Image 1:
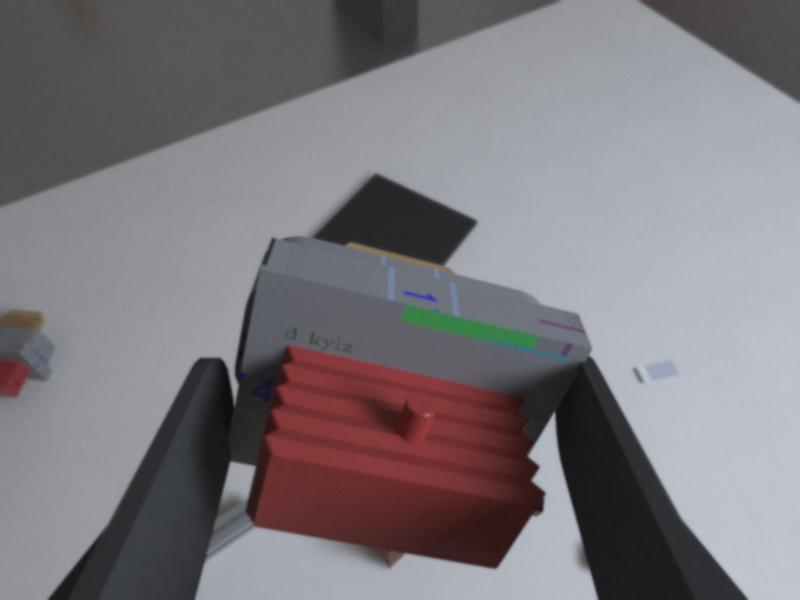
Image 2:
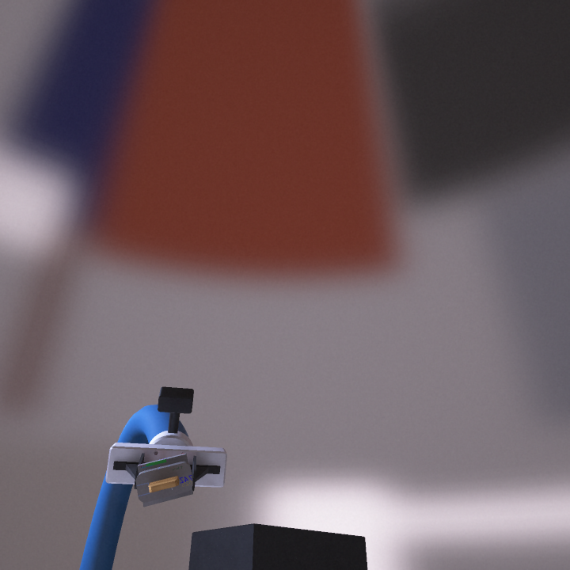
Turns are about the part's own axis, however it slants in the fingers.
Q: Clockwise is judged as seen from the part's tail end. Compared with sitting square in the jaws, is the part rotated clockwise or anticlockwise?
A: clockwise
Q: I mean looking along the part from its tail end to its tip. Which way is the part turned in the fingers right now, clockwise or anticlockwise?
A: clockwise
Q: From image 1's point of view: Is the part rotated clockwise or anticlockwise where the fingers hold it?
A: clockwise
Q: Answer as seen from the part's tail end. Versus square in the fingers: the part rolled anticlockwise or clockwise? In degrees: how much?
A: clockwise, 16°
